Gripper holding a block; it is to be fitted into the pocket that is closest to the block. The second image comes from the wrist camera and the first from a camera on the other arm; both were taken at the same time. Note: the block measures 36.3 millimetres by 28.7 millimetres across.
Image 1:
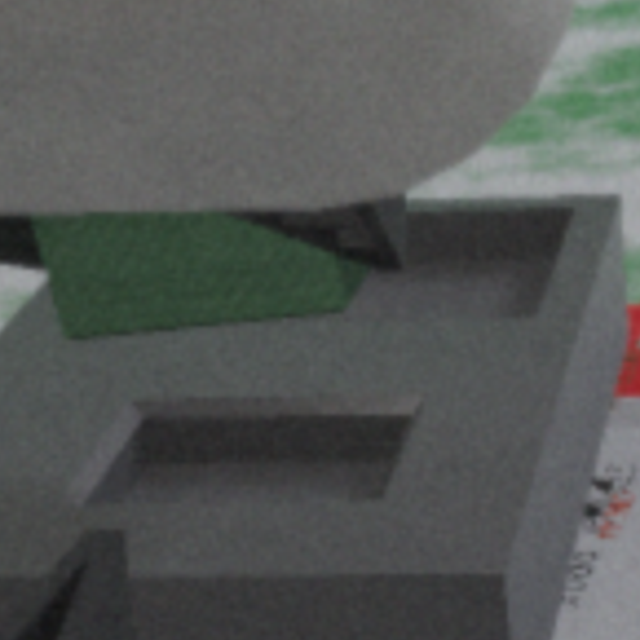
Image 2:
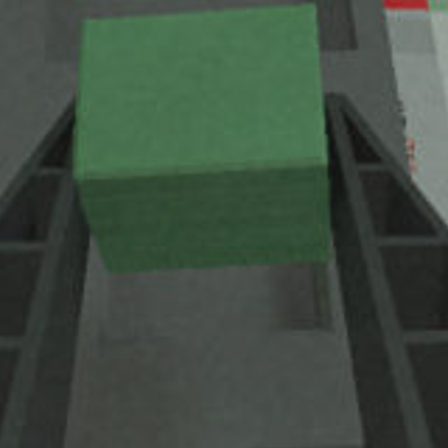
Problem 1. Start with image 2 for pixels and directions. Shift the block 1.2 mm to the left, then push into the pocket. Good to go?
Not yet. Swing the block's top 5° to the right, pivoting on its bottom. Then make that move, and guide it straight in.
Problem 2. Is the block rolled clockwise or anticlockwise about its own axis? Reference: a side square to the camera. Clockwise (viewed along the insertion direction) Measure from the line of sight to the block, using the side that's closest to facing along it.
clockwise
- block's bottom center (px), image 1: [236, 287]
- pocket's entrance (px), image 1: [248, 447]
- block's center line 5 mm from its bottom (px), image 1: [227, 249]
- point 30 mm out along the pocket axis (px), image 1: [219, 227]
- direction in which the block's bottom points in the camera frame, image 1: [0.17, 0.89, 0.43]
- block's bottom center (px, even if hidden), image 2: [218, 192]
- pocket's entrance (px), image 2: [211, 253]
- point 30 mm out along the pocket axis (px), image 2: [210, 168]
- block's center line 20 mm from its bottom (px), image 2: [205, 129]
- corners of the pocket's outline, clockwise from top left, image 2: [109, 187], [307, 178], [322, 324], [108, 334]
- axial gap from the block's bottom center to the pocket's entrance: 22.0 mm
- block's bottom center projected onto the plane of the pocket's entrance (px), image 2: [218, 252]
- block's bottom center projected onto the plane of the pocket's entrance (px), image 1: [257, 447]
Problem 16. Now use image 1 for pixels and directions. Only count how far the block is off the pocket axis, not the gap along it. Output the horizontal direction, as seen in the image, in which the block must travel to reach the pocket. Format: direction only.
left
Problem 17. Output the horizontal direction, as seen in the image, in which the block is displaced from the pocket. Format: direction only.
right
